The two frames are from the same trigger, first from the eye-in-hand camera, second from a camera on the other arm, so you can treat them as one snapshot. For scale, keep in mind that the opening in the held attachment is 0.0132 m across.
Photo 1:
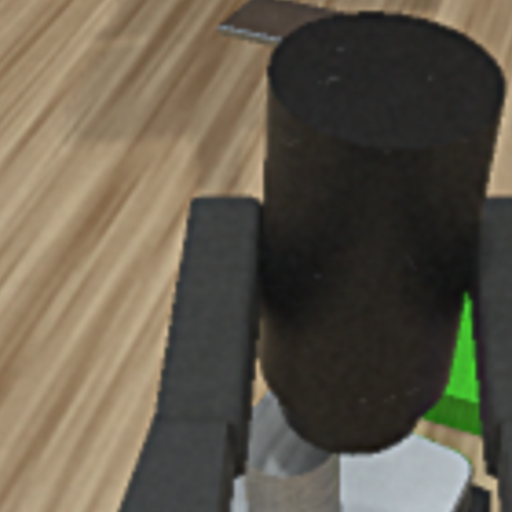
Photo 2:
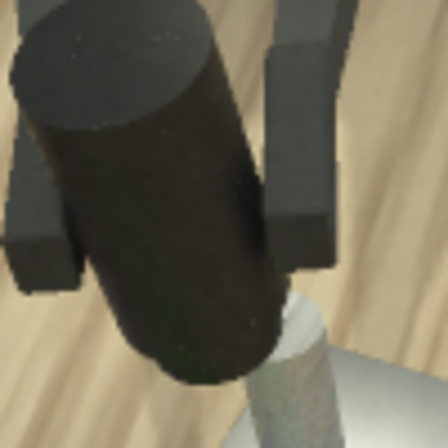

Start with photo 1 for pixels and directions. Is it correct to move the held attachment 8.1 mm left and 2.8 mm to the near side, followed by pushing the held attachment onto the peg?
Not yet. Swing the held attachment's back end 5° left, pivoting on its leading end. Then make that move, and guide it straight on.

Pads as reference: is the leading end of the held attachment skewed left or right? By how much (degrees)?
Left, 5°

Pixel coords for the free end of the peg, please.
[288, 433]

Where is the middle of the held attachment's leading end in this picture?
[351, 397]

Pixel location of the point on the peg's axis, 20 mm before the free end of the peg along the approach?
[280, 330]

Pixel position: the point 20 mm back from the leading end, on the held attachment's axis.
[363, 286]

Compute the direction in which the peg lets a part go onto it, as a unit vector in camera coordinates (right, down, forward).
[0.00, 0.74, 0.67]

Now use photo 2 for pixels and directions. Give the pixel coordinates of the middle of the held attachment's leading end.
[217, 333]

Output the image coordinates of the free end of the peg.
[278, 325]

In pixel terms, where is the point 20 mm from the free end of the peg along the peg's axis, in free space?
[257, 220]

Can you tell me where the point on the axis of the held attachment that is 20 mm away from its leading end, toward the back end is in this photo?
[178, 233]

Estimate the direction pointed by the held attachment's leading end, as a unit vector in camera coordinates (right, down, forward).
[0.20, 0.52, 0.83]

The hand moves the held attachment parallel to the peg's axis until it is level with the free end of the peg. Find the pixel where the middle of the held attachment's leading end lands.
[220, 348]

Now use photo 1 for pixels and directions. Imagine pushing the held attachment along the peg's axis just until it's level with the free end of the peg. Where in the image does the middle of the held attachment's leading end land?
[351, 411]

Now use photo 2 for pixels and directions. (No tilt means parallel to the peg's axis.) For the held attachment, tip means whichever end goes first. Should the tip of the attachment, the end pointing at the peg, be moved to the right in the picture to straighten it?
No

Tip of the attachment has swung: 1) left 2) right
2

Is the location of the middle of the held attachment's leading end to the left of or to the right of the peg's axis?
Left

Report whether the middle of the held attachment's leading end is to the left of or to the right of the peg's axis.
Left
